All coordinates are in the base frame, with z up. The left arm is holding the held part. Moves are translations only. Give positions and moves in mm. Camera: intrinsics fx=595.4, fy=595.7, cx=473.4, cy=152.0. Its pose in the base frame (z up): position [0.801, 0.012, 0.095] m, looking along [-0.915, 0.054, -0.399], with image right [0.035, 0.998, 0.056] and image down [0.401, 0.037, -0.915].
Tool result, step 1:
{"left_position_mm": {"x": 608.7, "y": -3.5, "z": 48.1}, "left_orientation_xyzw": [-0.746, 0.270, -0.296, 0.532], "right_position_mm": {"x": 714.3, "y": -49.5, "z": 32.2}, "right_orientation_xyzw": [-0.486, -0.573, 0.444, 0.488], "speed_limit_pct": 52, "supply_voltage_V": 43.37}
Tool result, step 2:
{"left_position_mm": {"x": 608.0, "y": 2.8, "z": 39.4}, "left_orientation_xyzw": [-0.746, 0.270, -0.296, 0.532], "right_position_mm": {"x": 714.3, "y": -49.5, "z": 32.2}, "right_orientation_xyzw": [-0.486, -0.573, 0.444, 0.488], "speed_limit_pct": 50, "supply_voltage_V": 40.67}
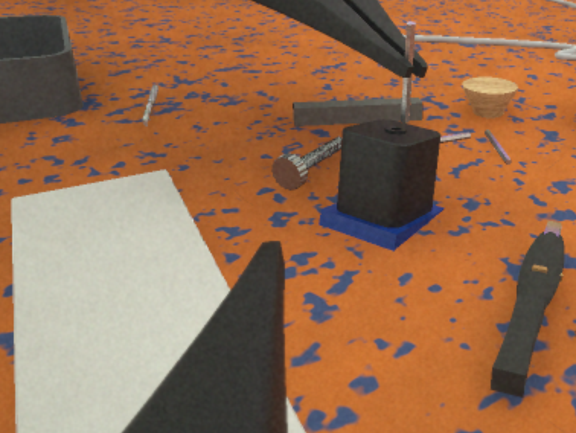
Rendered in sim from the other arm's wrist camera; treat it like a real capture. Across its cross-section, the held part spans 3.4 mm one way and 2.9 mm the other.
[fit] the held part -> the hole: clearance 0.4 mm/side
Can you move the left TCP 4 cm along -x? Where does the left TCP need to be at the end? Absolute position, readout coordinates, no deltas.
{"x": 568.0, "y": 2.8, "z": 39.4}
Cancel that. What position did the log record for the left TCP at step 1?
{"x": 608.7, "y": -3.5, "z": 48.1}
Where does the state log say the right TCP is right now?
{"x": 714.3, "y": -49.5, "z": 32.2}
